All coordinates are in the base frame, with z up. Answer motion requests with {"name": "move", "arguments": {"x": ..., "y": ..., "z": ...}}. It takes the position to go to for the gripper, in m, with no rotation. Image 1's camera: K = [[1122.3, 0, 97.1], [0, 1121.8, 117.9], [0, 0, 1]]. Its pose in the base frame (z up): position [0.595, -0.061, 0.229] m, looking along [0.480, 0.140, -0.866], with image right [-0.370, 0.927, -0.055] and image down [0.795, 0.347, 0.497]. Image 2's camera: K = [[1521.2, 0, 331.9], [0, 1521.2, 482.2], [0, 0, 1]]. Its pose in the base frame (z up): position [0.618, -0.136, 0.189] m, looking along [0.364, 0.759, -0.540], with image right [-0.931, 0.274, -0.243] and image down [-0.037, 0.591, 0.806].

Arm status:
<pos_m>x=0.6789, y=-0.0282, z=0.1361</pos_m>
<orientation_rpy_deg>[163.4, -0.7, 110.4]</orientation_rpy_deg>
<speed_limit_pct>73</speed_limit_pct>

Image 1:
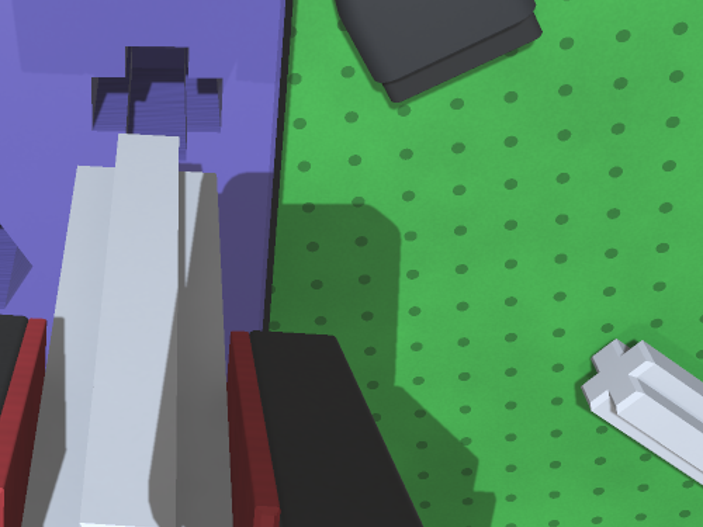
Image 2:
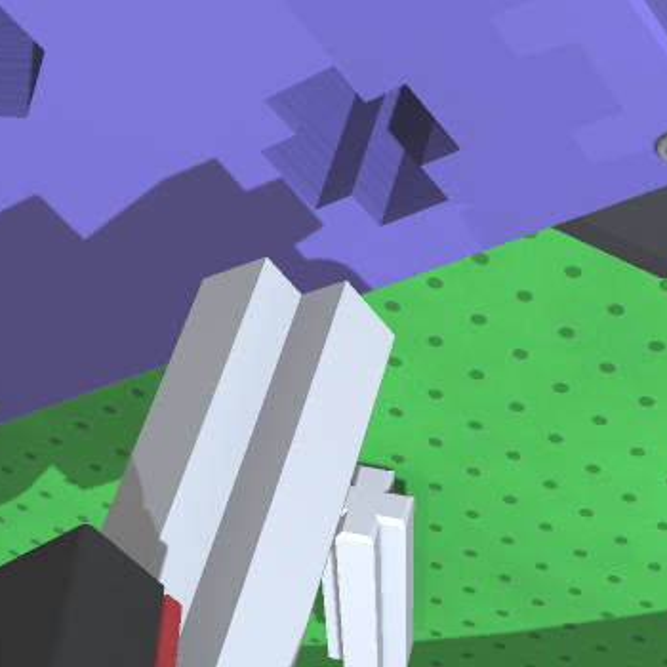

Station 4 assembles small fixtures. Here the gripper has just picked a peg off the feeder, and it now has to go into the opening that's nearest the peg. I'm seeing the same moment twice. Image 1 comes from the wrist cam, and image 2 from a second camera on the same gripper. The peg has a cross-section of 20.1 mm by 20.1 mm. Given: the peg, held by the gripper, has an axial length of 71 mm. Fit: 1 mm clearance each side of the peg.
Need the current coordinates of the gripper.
x=0.6789, y=-0.0282, z=0.1361
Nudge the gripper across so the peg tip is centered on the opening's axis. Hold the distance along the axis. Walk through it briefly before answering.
Now at x=0.6789, y=-0.0282, z=0.1361
Move by x=0.0008, y=0.0018, z=0.0000
x: 0.6789 + 0.0008 = 0.6797
y: -0.0282 + 0.0018 = -0.0264
z: 0.1361 + 0.0000 = 0.1361
=> {"name": "move", "arguments": {"x": 0.6797, "y": -0.0264, "z": 0.1361}}
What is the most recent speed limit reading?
73%
